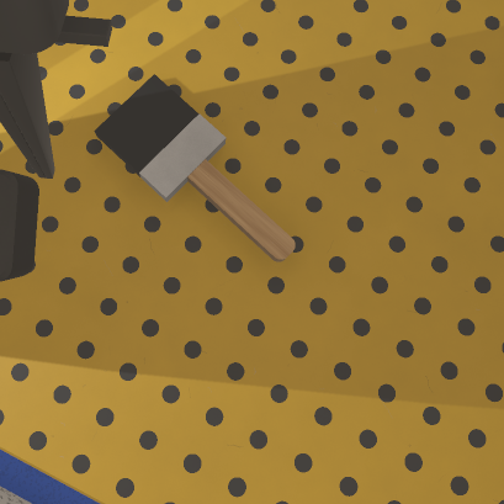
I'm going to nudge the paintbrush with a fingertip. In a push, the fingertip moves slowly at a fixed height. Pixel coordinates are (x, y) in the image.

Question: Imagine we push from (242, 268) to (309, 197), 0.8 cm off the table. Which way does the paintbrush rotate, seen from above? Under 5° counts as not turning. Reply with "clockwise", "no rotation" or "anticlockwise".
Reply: anticlockwise
